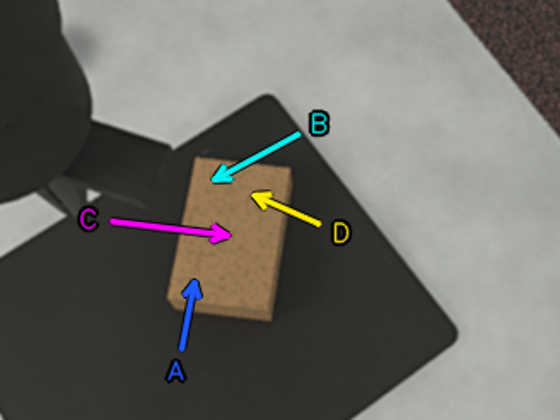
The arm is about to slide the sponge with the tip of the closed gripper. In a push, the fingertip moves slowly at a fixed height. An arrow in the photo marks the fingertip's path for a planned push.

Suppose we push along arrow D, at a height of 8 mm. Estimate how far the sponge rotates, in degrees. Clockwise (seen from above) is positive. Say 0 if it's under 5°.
-29
